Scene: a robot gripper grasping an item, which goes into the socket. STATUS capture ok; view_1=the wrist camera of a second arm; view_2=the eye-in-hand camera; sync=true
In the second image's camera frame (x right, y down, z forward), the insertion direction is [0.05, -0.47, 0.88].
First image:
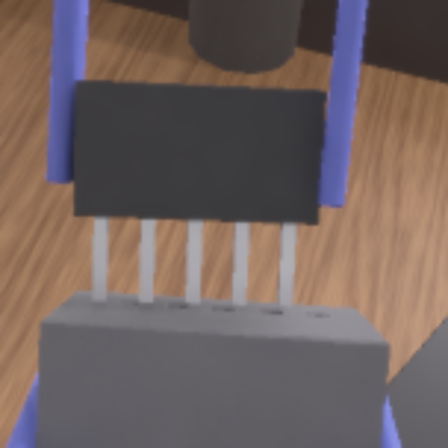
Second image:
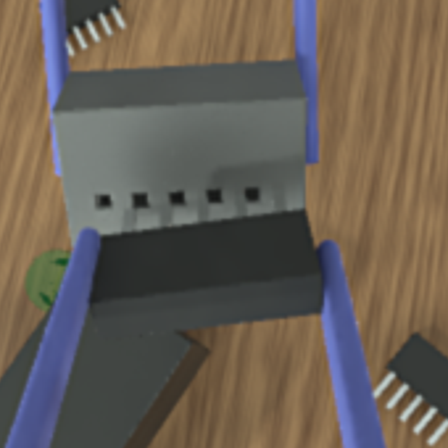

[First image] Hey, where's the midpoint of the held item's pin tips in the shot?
(192, 302)

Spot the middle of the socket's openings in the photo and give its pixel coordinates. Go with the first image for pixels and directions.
(223, 308)

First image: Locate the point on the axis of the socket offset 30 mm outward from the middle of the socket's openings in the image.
(235, 129)

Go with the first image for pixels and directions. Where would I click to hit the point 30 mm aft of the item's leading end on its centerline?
(198, 124)

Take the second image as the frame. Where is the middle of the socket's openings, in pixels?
(177, 199)

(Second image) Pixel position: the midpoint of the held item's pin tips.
(203, 204)

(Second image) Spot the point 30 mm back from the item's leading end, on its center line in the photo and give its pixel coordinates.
(206, 288)

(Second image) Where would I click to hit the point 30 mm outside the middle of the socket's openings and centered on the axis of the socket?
(171, 277)

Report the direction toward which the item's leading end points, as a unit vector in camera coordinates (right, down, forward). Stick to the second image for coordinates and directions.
[0.02, -0.50, 0.86]

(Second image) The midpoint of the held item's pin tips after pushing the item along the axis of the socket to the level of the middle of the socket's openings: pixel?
(203, 202)

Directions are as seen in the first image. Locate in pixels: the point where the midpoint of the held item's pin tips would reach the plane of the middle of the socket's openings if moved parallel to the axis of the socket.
(192, 305)

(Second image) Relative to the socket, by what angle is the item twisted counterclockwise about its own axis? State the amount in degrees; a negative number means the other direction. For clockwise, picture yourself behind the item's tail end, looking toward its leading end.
5.3

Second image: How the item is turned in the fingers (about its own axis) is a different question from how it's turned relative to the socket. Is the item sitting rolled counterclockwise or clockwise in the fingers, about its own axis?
counterclockwise

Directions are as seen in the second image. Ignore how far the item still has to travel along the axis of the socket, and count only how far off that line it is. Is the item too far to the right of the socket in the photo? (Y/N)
Y

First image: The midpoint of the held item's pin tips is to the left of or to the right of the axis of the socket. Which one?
left

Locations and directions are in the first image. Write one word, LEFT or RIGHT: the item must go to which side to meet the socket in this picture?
RIGHT
